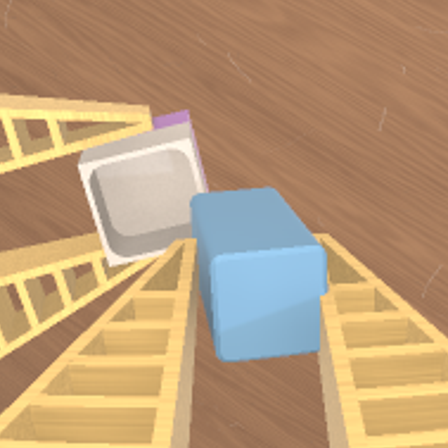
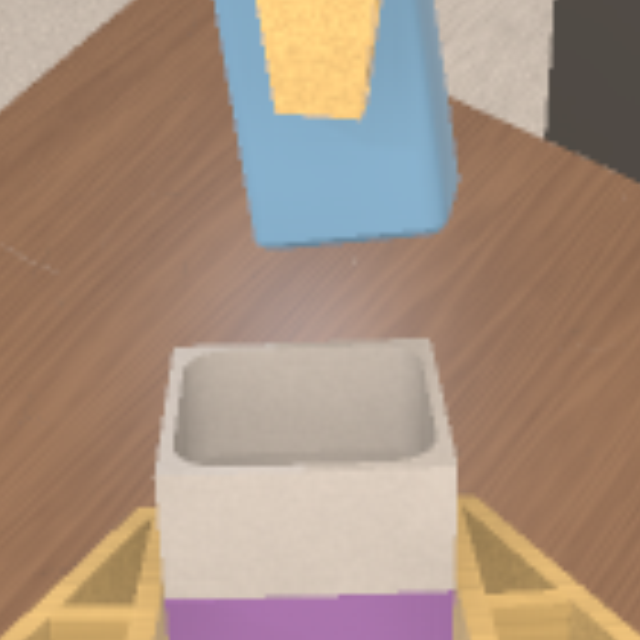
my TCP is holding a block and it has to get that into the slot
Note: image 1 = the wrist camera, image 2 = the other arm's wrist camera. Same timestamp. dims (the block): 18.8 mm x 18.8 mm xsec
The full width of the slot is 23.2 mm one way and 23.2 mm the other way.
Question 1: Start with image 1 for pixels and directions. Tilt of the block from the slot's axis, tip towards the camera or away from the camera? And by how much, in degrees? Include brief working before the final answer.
If it were straight, the block would be seen about 25° from end-on
It's seen about 18° from end-on
Its rear end leans 25 - 18 = 7° towards the camera, so its tip points away from the camera
=> 7 degrees away
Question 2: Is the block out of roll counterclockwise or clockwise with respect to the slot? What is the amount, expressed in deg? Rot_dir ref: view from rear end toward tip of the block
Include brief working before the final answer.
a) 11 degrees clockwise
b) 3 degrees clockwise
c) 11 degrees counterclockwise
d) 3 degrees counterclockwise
Across its tip, its midline runs from (195, 236) to (276, 228)
Matched to the slot, that would run from (196, 243) to (275, 221)
So it's rolled about 11° clockwise
=> a
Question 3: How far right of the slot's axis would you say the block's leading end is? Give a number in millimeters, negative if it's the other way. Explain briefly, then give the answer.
Tip at (236, 232), slot at (148, 204)
Gap along the axis ≈ 11.3 mm
Pushed straight in, it lands at (232, 212)
Its miss has a component of 83.3 px right
Scale that way ≈ 4.44 px/mm
Offset = 83.3 / 4.44 = 18.8 mm
=> 18.8
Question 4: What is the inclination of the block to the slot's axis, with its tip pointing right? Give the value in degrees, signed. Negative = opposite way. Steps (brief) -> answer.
Tip at (236, 232)
30 mm back along its center line: (259, 280)
If it were straight, that would be at (249, 301)
The difference has a component of 10.4 px right
At about 5.68 px/mm, that's 10.4 / 5.68 = 1.8 mm
Its rear end leans asin(1.8 / 30) = 3° that way, so its tip points left
=> -3
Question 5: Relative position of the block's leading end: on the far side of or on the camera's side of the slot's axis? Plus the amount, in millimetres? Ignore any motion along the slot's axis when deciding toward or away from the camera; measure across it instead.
3.0 mm to the far side
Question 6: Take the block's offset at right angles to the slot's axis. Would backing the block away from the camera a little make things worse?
Yes
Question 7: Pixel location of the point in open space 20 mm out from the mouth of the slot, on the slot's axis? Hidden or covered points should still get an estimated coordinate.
(145, 242)
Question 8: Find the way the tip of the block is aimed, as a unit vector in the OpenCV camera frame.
[-0.11, -0.13, 0.98]
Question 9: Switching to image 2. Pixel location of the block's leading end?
(362, 216)
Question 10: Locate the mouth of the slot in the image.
(303, 402)
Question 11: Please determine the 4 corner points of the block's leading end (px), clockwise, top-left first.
(293, 201), (453, 184), (439, 234), (261, 251)
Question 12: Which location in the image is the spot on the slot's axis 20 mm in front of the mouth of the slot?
(296, 197)
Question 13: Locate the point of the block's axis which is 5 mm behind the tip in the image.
(354, 168)
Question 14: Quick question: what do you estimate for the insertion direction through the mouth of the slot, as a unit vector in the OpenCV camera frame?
[0.06, 0.93, 0.35]
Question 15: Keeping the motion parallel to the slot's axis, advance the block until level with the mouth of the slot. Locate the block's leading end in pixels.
(363, 319)
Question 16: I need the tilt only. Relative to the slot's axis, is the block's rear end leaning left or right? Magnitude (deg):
7 degrees left
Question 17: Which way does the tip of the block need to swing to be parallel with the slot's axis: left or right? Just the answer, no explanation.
left
